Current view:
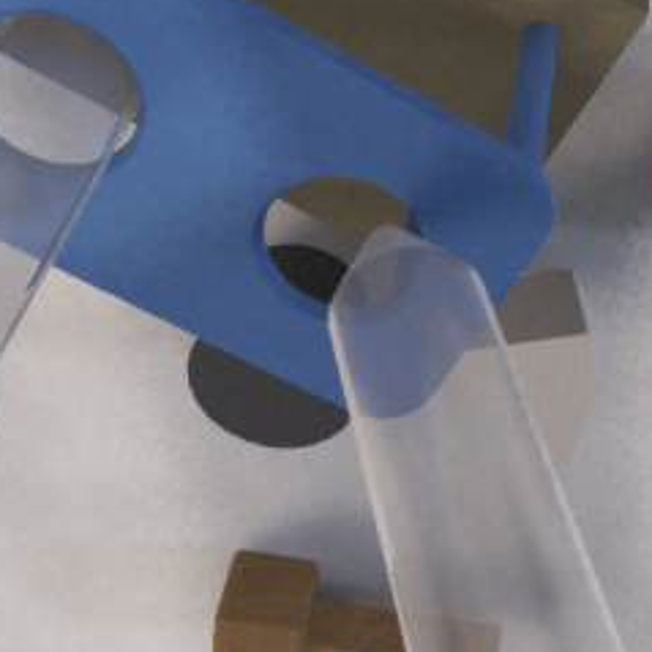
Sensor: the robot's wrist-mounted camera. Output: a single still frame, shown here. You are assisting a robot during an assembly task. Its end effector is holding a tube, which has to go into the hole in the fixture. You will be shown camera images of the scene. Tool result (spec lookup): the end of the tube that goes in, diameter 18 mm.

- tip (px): [386, 241]
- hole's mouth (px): [342, 250]
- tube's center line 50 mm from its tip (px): [469, 507]
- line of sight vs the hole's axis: 34°
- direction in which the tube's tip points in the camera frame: [-0.28, -0.58, 0.77]
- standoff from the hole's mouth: 1.9 mm
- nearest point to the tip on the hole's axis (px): [340, 259]
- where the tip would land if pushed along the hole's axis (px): [388, 232]
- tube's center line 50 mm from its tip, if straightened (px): [315, 518]
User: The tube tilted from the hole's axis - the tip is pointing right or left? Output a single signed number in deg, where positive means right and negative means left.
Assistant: -16
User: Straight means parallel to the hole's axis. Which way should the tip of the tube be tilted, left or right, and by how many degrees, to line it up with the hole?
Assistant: Right, 16 degrees
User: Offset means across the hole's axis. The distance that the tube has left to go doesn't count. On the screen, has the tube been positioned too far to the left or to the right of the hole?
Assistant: It has been positioned too far to the right.
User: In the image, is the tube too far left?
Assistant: No
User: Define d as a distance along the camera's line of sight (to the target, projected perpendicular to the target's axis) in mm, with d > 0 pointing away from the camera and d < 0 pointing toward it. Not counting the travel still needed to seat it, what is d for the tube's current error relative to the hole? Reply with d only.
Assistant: -4.3
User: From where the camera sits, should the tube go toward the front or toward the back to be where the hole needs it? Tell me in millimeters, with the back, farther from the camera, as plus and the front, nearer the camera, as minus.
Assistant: +4.3 mm
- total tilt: 17°
